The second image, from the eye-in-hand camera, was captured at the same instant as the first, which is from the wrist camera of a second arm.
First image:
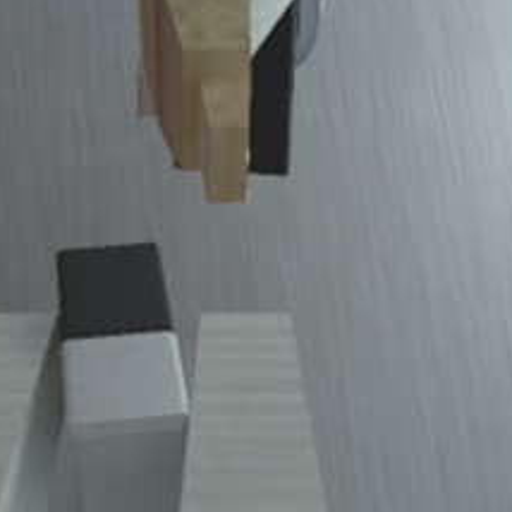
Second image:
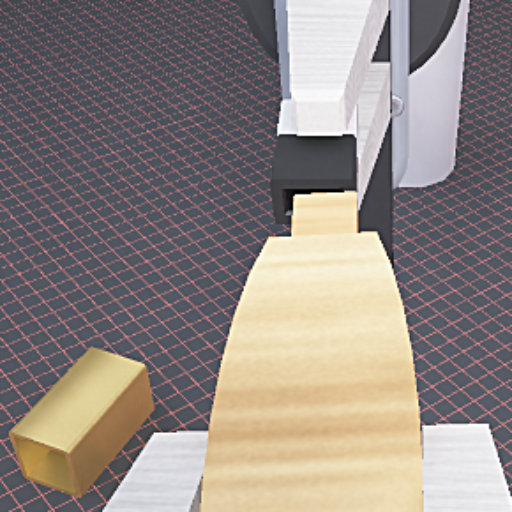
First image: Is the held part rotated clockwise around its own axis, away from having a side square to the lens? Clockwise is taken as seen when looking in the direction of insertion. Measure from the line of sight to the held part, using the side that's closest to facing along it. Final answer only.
no
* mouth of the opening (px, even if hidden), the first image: (112, 313)
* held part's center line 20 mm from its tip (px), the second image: (323, 299)
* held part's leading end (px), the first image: (228, 165)
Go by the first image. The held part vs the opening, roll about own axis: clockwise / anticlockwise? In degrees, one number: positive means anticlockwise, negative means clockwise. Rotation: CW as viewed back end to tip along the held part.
2
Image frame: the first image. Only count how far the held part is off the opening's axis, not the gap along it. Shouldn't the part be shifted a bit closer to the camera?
No
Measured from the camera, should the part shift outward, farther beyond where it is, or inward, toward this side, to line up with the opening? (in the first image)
Outward
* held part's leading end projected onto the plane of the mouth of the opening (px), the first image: (258, 263)
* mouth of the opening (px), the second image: (313, 202)
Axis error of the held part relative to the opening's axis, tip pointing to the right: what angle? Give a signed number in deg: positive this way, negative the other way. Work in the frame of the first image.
-1
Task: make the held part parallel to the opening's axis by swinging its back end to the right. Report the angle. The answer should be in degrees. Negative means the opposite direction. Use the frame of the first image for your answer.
-1
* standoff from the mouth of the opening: 18.2 mm
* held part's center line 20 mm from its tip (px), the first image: (207, 75)
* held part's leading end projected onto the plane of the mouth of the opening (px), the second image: (332, 131)
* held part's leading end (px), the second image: (326, 204)
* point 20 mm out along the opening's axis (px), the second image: (305, 284)
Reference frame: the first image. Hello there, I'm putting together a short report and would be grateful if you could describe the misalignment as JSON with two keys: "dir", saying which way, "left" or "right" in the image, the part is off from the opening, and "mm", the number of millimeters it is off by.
{"dir": "right", "mm": 12.6}
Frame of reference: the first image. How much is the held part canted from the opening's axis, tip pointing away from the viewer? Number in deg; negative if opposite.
2
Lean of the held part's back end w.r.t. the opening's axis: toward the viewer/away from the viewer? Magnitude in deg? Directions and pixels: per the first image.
2 degrees toward
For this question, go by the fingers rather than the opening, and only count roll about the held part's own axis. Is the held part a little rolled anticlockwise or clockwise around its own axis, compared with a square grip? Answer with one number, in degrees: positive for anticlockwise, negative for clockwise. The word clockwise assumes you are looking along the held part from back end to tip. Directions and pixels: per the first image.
0
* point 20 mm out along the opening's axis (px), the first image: (99, 201)
